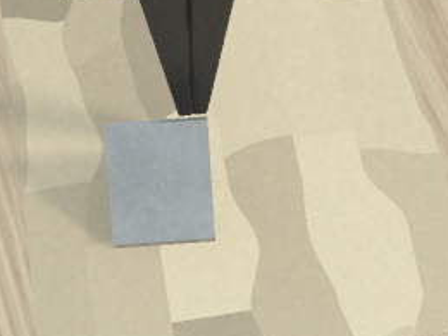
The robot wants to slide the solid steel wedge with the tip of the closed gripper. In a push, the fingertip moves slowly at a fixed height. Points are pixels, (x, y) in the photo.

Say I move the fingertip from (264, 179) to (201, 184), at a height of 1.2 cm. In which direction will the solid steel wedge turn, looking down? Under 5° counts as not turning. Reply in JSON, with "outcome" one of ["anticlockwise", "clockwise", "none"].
{"outcome": "none"}
